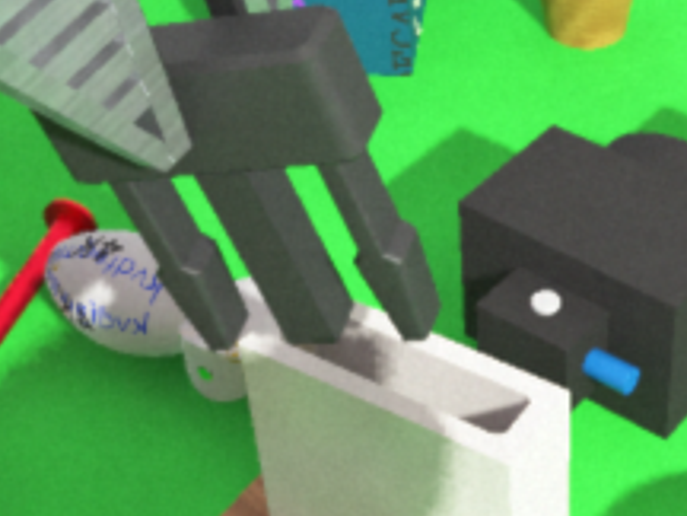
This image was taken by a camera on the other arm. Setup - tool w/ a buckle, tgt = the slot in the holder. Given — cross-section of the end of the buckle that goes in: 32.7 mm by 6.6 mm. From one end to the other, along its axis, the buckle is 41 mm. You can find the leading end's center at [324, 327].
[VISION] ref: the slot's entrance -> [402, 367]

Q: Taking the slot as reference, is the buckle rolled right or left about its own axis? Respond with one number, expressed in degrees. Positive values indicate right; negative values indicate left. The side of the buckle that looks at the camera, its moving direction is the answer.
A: 16
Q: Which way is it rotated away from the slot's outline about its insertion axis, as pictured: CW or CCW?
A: CCW
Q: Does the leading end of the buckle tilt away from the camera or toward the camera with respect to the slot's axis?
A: toward
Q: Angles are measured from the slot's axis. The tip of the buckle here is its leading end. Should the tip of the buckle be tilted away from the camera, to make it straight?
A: Yes
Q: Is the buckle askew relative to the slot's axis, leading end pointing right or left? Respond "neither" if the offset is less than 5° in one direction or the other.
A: right
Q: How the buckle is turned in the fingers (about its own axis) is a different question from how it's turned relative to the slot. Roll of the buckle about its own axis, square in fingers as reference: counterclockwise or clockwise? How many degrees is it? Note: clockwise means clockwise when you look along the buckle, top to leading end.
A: counterclockwise, 17°
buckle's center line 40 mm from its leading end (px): [175, 53]
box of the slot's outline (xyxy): [273, 301, 535, 439]
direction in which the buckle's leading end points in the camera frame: [0.28, 0.70, 0.66]
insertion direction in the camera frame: [-0.02, 0.71, 0.70]
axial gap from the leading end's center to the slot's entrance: 9.2 mm
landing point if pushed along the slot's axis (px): [331, 381]
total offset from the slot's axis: 8.9 mm
